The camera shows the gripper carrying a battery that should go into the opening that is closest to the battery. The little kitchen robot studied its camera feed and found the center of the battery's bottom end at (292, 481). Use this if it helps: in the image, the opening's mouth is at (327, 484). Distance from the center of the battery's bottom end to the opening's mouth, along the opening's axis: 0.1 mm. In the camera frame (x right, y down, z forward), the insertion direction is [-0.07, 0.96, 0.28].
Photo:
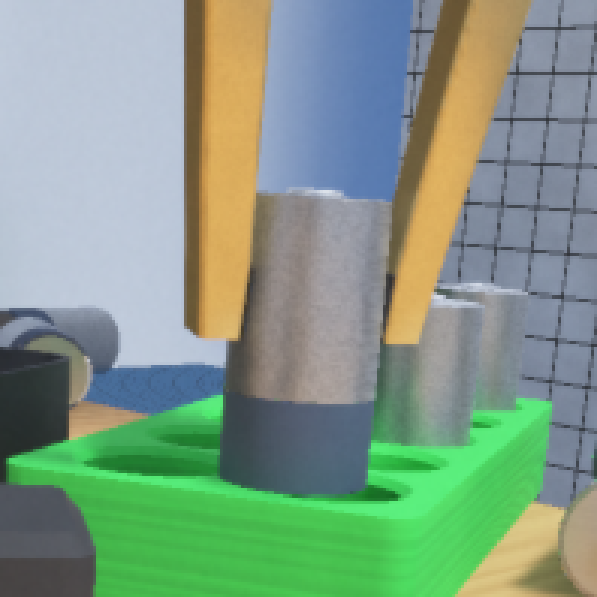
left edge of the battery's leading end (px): (218, 475)
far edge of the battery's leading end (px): (294, 468)
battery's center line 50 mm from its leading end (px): (310, 249)
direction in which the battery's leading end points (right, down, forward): [-0.07, 0.96, 0.28]
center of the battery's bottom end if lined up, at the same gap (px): (327, 483)
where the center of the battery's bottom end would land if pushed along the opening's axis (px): (292, 482)
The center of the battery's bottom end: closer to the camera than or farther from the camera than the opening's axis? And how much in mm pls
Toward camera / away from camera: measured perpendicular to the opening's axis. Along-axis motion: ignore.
Can't tell exactly from this view: somewhere between 10.0 mm closer and 5.0 mm farther. I'd look again from closer, or from another side.
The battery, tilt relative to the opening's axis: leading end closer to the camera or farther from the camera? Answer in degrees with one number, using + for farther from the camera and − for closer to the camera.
0
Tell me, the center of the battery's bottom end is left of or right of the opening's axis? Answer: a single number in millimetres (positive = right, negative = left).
-7.9
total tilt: 0°
